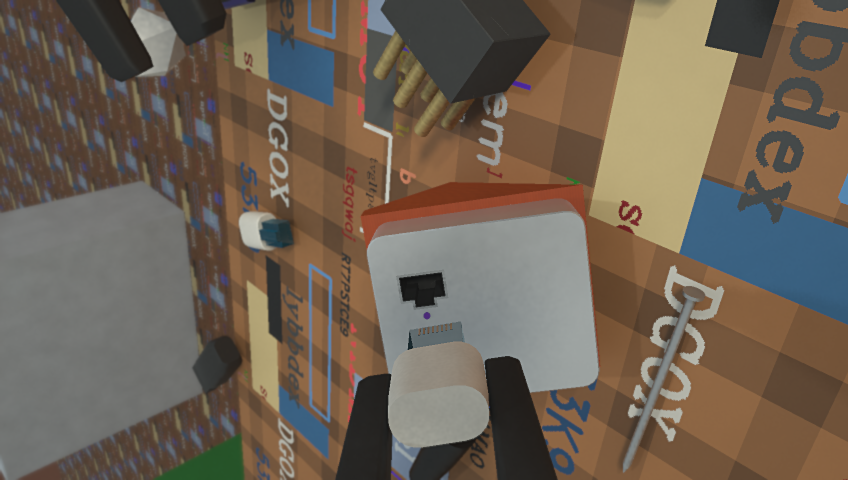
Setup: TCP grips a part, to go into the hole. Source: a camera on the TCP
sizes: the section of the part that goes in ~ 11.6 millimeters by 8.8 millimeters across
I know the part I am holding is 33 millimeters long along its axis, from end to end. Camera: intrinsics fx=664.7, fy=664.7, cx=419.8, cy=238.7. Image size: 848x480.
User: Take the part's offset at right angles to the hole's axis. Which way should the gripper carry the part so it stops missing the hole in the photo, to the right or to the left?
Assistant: It should carry it to the left.
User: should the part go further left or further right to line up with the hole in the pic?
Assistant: further left
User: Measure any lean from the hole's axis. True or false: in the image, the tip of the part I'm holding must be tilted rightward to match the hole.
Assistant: True
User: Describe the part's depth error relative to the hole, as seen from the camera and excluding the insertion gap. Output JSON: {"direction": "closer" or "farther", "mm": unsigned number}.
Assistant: {"direction": "closer", "mm": 1}
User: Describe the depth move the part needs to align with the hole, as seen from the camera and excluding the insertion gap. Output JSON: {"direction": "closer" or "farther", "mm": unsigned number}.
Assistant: {"direction": "farther", "mm": 1}
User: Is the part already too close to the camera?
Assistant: Yes
